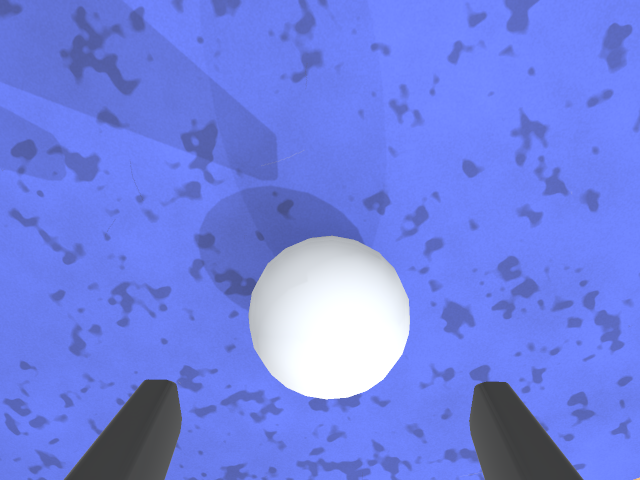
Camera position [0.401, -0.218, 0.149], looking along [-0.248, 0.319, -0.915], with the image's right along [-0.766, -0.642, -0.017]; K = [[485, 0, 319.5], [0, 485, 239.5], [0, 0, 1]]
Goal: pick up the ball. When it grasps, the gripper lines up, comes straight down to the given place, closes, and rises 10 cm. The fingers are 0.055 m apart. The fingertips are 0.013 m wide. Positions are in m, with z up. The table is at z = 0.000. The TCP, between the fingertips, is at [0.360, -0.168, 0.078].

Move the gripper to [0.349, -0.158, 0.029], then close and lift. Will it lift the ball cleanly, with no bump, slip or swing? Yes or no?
Yes

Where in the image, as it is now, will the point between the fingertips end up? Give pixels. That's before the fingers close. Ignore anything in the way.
[332, 323]

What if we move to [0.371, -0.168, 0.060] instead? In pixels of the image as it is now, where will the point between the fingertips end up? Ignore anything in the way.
[286, 316]
